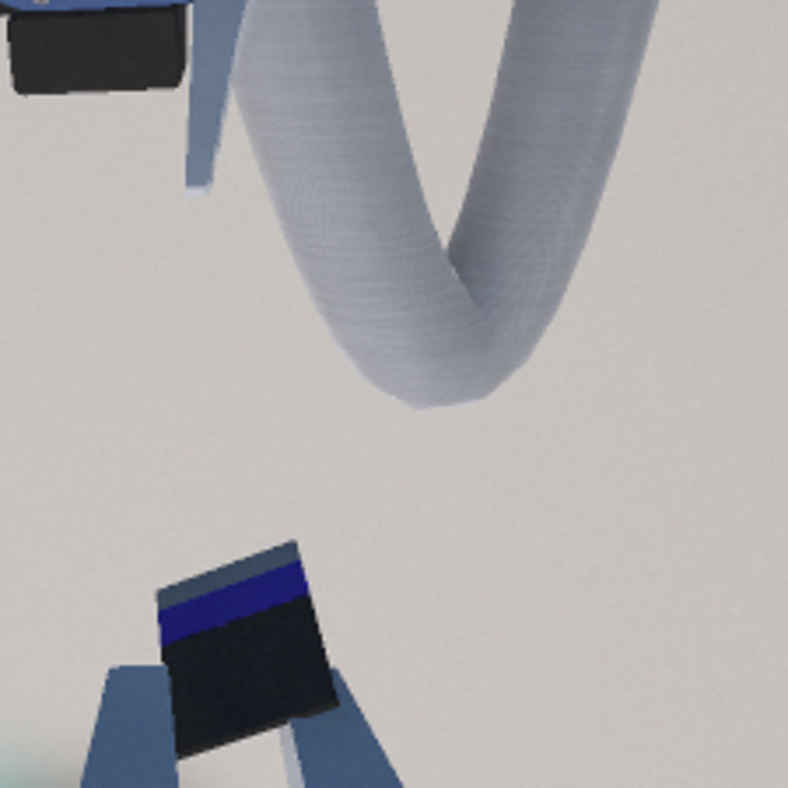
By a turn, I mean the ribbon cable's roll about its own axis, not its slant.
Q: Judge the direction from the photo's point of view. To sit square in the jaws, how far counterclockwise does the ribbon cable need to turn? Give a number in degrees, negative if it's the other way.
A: -23
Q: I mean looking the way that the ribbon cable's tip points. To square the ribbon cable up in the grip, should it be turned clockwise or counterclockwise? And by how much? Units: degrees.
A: Clockwise, 23 degrees
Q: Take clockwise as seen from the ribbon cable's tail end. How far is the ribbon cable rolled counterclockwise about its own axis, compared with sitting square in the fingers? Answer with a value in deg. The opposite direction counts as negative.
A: 23
